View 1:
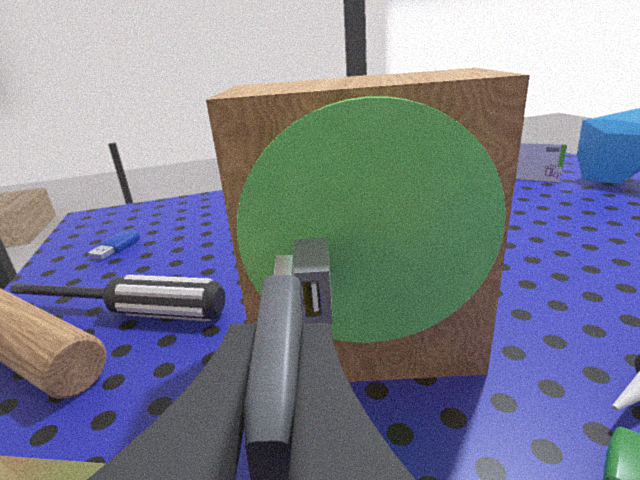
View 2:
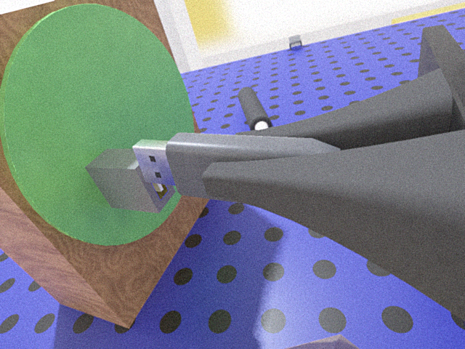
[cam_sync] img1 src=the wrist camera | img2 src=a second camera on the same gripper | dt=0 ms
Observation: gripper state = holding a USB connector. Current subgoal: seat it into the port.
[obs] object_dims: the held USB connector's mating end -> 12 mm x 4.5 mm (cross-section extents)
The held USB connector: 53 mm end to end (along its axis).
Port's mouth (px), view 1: [312, 299]
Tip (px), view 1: [285, 273]
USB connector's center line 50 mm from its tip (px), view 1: [270, 449]
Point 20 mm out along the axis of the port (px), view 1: [310, 344]
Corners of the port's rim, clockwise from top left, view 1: [301, 282], [318, 281], [321, 316], [305, 317]
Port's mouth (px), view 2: [157, 181]
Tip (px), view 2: [143, 161]
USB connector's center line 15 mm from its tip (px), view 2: [188, 165]
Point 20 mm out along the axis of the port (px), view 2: [209, 184]
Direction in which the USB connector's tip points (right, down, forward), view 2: [-0.92, -0.09, 0.38]
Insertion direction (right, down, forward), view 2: [-0.90, -0.04, 0.44]
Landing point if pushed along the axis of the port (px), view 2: [129, 160]
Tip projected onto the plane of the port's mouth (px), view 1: [287, 263]
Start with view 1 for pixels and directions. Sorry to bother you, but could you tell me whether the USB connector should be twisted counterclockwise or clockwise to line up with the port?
Counterclockwise
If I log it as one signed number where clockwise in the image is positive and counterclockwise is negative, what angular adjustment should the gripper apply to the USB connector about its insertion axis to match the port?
-4°
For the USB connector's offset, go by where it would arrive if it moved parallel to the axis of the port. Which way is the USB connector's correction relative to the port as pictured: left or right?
Right
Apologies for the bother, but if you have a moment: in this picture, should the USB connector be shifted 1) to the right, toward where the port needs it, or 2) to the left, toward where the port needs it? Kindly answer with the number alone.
1
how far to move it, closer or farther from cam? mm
farther, 11.5 mm
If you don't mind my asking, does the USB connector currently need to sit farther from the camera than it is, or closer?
farther
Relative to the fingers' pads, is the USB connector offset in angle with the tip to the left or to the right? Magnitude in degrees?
Left, 1 degree
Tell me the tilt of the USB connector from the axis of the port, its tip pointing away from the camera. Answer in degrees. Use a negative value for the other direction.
-5
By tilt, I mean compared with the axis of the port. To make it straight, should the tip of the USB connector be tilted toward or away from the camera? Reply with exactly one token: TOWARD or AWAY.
AWAY
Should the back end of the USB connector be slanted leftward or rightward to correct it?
It should be slanted leftward.
